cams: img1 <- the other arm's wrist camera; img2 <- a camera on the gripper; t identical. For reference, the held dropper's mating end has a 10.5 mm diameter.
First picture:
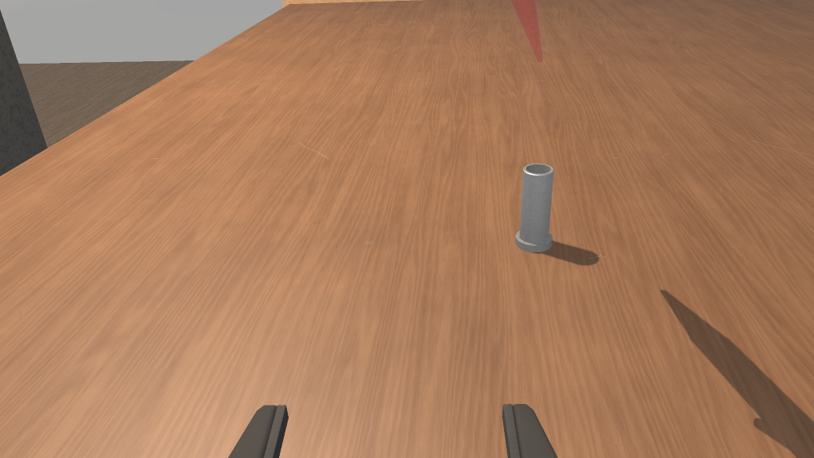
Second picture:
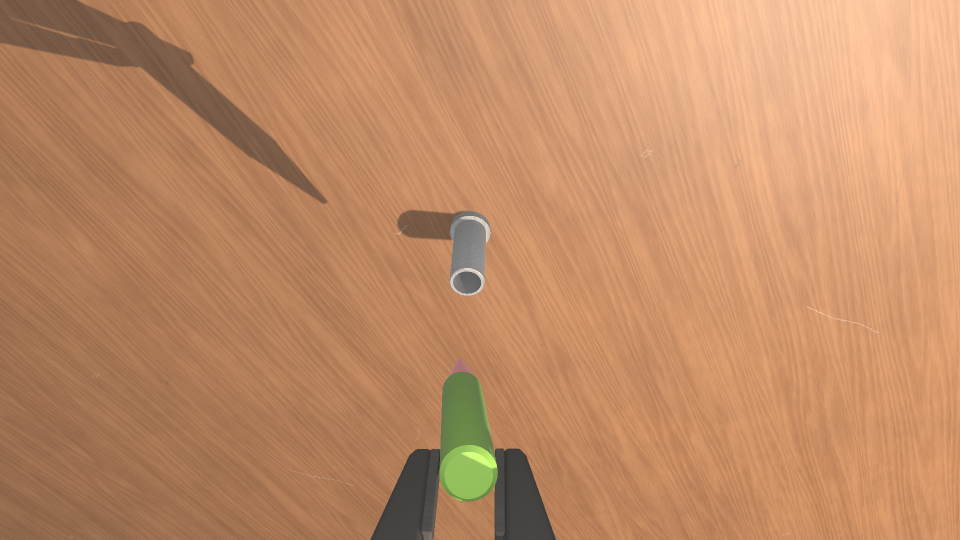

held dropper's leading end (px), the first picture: x=540, y=60
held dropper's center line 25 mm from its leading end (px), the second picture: x=461, y=380
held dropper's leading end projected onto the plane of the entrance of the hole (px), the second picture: x=465, y=268
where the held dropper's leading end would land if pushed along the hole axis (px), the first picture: x=533, y=174
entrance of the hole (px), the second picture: x=467, y=282

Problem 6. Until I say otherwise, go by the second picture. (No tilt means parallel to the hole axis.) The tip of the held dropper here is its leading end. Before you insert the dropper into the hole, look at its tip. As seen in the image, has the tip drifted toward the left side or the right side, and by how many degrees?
The left side, 2 degrees
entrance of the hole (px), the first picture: x=538, y=168

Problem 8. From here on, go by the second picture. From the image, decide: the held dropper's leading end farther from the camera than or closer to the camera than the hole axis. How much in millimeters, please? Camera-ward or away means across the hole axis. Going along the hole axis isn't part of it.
7.5 mm closer
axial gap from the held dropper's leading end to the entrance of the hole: 53.8 mm
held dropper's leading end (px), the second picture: x=459, y=361

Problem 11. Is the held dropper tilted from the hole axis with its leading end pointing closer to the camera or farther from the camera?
farther
